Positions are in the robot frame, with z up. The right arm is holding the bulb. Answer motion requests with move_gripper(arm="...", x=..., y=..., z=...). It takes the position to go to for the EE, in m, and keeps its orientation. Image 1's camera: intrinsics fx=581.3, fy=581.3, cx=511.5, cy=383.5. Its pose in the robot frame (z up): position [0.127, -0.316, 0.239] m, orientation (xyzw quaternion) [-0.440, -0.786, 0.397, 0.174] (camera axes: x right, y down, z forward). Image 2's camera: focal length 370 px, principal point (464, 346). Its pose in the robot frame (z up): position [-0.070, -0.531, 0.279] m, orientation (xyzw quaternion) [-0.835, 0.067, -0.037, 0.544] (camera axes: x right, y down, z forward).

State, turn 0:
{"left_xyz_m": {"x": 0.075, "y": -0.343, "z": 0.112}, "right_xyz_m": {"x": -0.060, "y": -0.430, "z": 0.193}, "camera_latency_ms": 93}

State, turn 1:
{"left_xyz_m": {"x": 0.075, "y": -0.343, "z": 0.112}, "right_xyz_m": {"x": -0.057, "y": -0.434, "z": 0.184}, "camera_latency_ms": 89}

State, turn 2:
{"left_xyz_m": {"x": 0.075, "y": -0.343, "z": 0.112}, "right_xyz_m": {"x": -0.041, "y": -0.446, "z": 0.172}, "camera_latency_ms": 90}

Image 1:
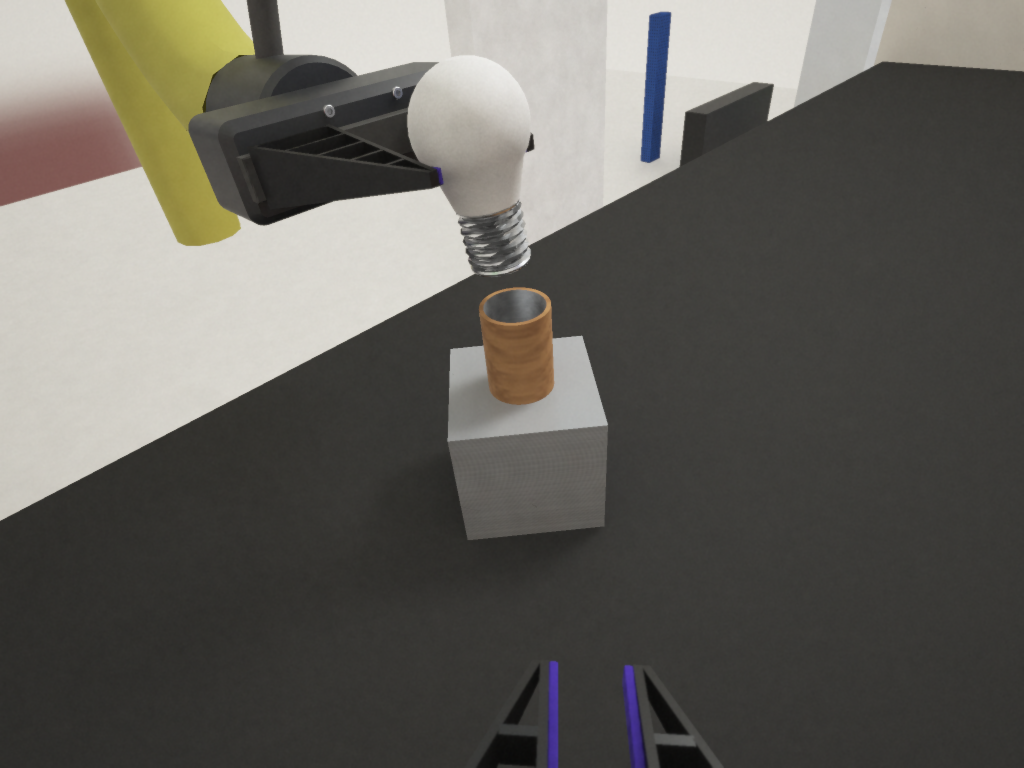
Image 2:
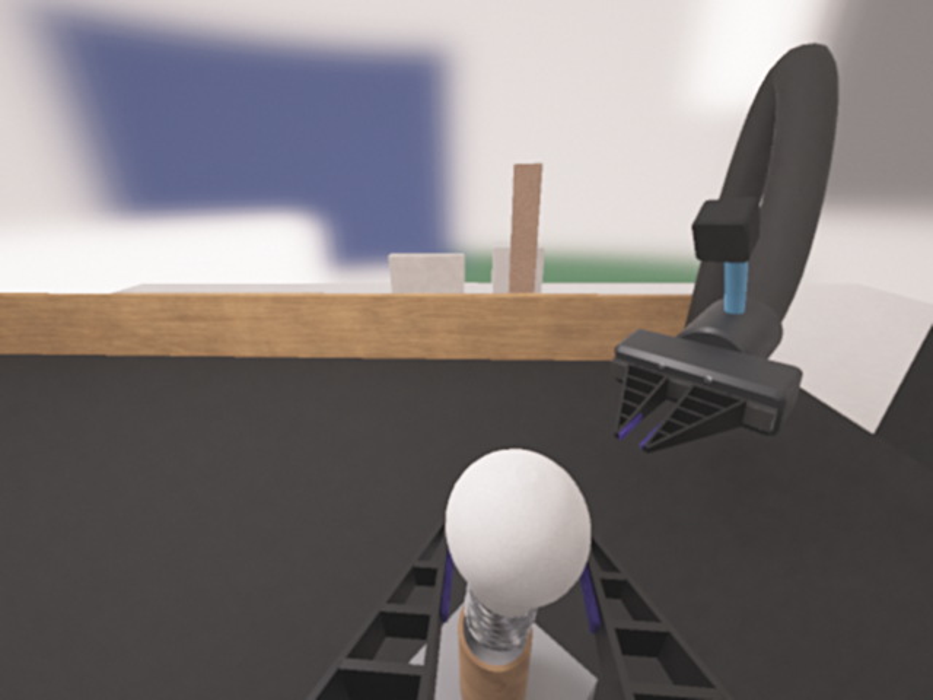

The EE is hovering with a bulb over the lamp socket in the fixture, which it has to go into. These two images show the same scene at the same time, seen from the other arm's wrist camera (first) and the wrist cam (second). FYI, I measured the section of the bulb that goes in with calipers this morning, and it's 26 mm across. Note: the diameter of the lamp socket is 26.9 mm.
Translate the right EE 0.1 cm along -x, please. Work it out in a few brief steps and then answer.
Now at {"x": -0.041, "y": -0.446, "z": 0.172}
Move by {"x": -0.001, "y": 0.000, "z": 0.000}
x: -0.041 - 0.001 = -0.042
y: -0.446 + 0.000 = -0.446
z: 0.172 + 0.000 = 0.172
Answer: move_gripper(arm="right", x=-0.042, y=-0.446, z=0.172)
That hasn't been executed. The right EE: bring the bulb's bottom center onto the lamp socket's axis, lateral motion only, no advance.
move_gripper(arm="right", x=-0.040, y=-0.440, z=0.172)
